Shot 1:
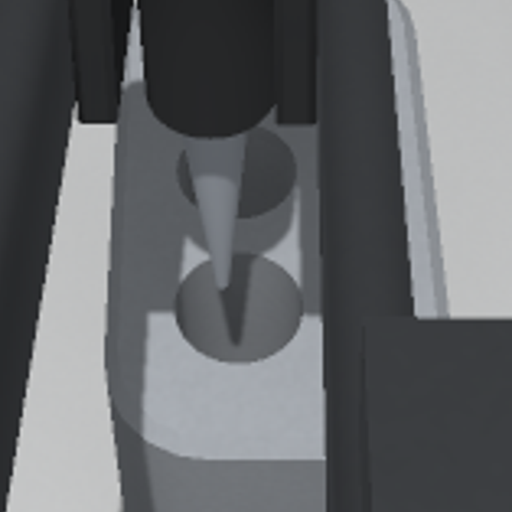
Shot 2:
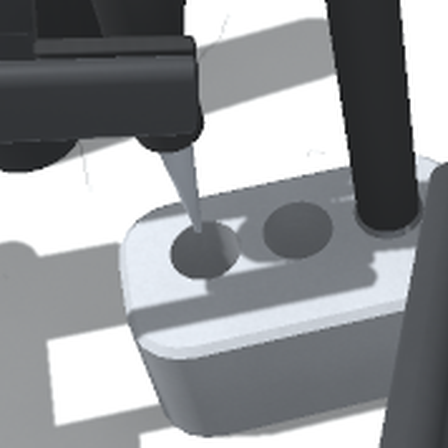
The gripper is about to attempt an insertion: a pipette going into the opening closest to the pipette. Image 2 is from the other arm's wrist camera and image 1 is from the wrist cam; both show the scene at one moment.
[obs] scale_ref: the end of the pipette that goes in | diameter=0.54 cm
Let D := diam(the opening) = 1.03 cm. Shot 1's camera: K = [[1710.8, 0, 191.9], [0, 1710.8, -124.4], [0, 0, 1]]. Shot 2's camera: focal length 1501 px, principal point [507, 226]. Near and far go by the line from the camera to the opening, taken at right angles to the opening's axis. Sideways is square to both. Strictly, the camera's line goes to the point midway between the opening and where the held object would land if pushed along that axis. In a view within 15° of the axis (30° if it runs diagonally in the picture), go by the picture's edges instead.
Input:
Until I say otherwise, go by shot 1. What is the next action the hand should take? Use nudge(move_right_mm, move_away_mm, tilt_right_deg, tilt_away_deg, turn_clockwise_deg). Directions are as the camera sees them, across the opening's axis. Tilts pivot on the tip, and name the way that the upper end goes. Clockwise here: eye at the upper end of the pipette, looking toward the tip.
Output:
nudge(1.2, 0.1, 0, 0, 0)
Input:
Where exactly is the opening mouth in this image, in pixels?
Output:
[238, 306]
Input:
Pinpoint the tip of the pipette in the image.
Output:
[222, 282]
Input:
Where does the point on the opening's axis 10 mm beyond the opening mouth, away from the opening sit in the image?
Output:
[236, 231]
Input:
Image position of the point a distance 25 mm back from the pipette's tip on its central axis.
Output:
[210, 69]
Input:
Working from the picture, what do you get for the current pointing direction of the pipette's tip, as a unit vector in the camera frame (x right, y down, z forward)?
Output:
[0.04, 0.74, 0.67]
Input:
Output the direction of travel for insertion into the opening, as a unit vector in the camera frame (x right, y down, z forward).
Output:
[0.04, 0.74, 0.68]
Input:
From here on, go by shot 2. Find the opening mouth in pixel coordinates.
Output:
[205, 250]
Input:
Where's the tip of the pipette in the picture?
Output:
[199, 229]
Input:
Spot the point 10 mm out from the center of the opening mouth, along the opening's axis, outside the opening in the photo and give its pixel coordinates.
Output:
[193, 209]
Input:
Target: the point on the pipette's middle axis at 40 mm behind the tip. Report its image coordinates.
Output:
[143, 36]
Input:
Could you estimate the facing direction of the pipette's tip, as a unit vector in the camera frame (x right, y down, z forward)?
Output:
[0.00, 0.59, 0.81]
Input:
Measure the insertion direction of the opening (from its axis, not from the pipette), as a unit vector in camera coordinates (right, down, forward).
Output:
[0.01, 0.58, 0.81]
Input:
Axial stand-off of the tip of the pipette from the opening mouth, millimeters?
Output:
3.6 mm
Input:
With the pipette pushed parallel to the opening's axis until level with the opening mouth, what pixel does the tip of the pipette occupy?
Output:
[203, 244]
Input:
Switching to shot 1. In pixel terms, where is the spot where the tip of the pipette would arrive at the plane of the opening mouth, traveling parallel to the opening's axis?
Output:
[223, 308]
